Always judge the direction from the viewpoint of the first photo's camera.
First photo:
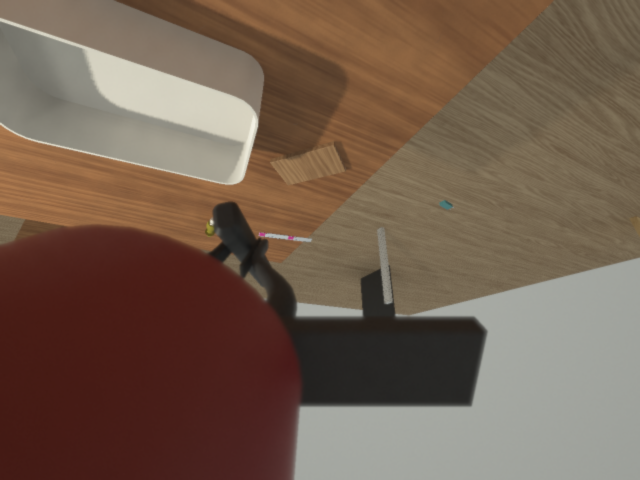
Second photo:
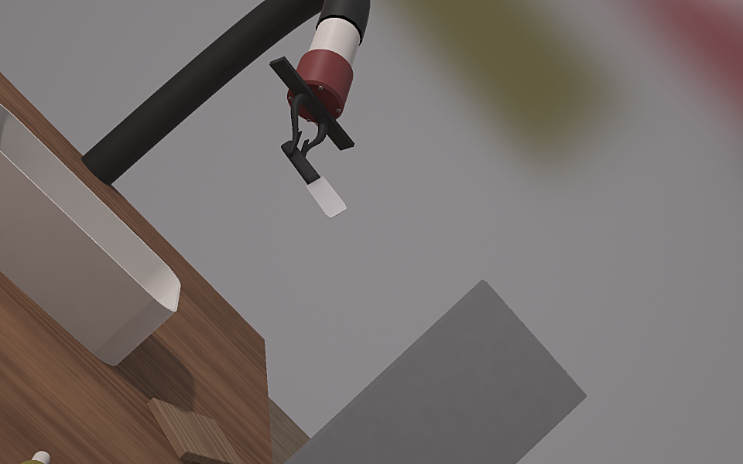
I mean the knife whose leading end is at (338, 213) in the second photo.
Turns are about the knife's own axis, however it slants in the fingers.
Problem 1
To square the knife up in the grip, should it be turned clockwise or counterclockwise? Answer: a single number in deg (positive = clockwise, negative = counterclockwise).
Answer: 12
